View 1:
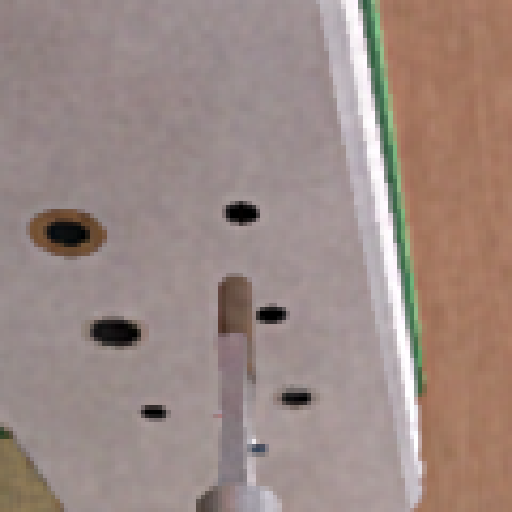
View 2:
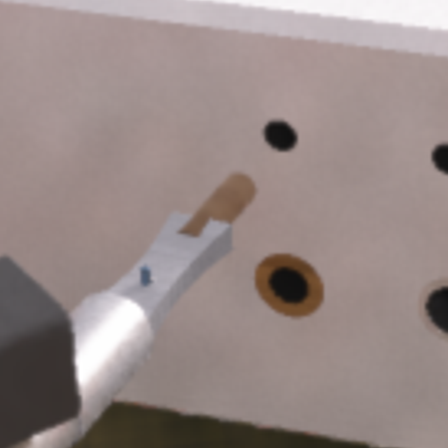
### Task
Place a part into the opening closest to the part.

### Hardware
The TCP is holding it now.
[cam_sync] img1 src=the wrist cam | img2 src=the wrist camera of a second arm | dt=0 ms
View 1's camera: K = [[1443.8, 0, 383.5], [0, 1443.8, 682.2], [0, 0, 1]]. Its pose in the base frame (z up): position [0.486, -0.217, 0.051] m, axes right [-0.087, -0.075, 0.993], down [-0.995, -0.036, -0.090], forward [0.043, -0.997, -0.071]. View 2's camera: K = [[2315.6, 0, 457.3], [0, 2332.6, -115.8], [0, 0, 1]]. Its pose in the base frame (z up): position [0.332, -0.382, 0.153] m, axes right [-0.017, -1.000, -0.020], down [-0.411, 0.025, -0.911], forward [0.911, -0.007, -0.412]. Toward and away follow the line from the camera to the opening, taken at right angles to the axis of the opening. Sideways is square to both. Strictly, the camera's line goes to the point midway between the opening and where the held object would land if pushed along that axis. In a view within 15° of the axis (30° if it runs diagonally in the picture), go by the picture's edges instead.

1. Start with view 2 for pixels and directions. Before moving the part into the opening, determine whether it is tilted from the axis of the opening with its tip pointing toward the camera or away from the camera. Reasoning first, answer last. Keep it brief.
If it were straight, the part would be seen about 38° from end-on
It's seen about 41° from end-on
Its back end leans 41 - 38 = 3° away from the camera, so its tip points toward the camera
Final answer: Toward
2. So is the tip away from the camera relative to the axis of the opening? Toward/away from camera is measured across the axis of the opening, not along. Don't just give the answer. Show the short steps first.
View 2: tip at (241, 186), opening at (280, 135)
View 1: tip at (235, 285), opening at (241, 213)
Let g be the gap along the axis, d the offset away from view 2's camera, and s the offset to the right in view 2
s ≈ -0.2 mm
In view 2 it looks 6.4 mm out along the axis: 0.6 g + 0.8 d = 6.4
In view 1 it looks 7.0 mm out along the axis: 0.79 g - 0.24 d + 0.57 s = 7.0
Solving: g = 9.3 mm, d = 1.0 mm
Final answer: Yes
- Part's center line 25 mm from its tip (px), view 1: (238, 496)
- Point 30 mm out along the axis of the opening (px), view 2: (167, 295)
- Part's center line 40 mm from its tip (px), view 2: (36, 418)
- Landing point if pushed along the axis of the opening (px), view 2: (274, 140)
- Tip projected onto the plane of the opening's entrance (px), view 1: (233, 209)
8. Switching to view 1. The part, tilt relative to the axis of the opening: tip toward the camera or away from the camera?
Away
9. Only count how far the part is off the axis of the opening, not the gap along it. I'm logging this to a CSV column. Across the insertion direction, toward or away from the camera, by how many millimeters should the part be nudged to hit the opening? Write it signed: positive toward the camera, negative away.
-0.6
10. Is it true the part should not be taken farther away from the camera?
No
